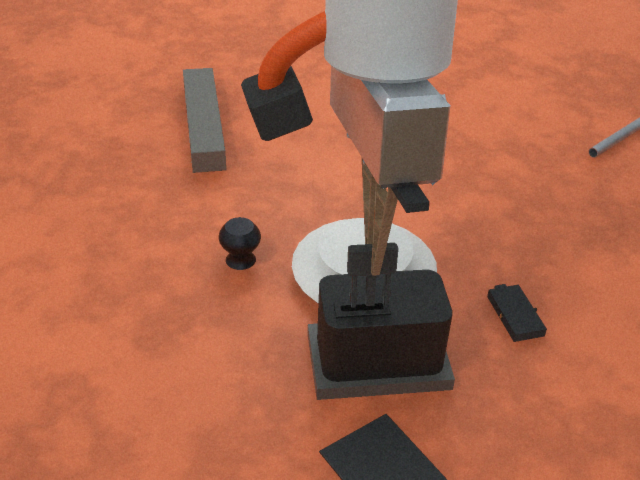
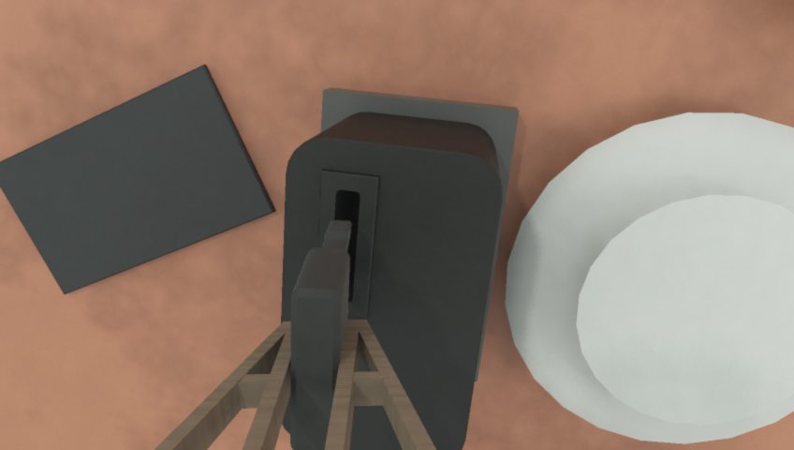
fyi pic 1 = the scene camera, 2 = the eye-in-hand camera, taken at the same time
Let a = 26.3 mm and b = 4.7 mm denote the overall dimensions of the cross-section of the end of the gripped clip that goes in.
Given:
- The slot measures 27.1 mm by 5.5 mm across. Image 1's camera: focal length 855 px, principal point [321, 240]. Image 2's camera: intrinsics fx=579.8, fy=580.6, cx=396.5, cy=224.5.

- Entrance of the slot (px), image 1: [362, 307]
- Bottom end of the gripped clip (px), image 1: [369, 304]
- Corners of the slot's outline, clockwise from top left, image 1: [340, 305], [382, 302], [383, 309], [341, 311]
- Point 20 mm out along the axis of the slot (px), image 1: [364, 284]
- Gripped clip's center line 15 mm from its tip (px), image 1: [370, 284]
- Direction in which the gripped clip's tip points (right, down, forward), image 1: [-0.03, 0.84, 0.54]
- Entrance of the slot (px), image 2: [344, 247]
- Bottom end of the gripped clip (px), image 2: [339, 269]
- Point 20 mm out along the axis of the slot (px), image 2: [322, 281]
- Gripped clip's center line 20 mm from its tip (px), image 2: [330, 310]
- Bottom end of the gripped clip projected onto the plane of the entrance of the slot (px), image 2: [342, 265]
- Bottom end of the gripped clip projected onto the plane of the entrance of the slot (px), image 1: [369, 307]
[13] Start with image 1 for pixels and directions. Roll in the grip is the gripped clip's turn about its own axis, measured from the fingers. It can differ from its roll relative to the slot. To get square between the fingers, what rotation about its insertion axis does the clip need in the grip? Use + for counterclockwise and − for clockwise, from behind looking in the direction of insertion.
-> 4.9°
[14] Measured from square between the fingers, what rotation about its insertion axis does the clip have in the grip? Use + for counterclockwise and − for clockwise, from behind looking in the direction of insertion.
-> -4.9°
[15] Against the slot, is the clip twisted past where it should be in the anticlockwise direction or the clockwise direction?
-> anticlockwise
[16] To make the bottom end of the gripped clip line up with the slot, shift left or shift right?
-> Left
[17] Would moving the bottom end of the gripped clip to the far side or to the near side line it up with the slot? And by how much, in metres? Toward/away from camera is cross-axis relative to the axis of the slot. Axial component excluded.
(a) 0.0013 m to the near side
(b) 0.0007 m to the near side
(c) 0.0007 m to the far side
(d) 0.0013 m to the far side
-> b
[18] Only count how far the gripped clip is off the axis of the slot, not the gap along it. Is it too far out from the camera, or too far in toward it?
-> Too far out from the camera, 0.7 mm.
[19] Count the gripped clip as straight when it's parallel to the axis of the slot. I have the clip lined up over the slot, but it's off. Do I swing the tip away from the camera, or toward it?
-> Away from the camera.
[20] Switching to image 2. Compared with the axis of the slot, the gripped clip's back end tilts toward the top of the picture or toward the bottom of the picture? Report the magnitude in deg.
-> 1.3 deg down
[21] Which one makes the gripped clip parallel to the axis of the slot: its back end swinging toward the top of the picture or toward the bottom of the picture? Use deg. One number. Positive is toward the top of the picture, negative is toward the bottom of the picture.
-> +1.3
